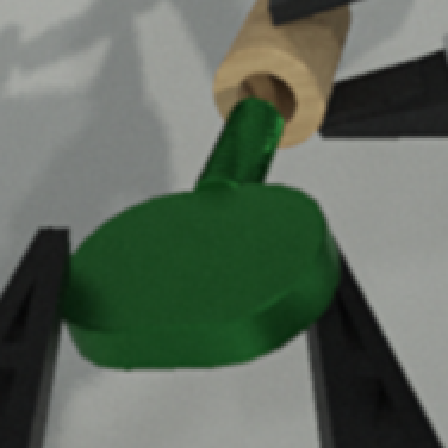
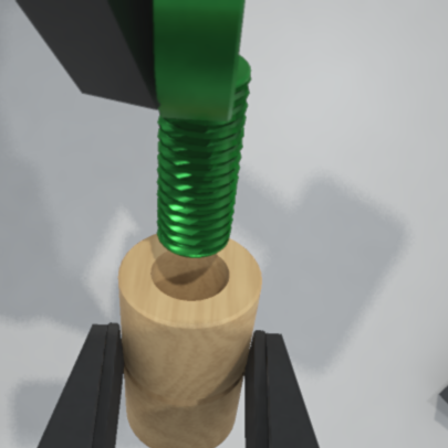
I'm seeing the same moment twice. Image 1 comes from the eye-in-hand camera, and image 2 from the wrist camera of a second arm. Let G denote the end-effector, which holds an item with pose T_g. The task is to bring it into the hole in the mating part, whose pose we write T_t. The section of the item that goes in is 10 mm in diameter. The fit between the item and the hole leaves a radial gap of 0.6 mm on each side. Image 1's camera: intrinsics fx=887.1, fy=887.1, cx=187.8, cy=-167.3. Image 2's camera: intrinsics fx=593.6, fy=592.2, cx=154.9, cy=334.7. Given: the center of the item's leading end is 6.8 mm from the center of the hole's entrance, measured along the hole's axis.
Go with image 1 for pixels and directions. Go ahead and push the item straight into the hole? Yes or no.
Yes. It's lined up and straight, so guide it straight in.
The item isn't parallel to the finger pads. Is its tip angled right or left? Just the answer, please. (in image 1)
right
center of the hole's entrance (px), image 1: (266, 100)
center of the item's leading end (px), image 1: (257, 120)
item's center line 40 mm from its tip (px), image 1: (184, 292)
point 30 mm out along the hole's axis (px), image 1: (220, 209)
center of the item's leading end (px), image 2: (193, 235)
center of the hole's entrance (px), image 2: (190, 272)
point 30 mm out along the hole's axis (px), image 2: (204, 61)
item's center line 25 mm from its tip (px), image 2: (206, 43)
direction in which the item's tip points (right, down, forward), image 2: [0.00, 0.65, 0.76]
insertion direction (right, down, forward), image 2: [0.00, 0.65, 0.76]
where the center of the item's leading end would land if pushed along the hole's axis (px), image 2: (191, 272)
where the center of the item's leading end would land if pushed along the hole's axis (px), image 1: (266, 99)
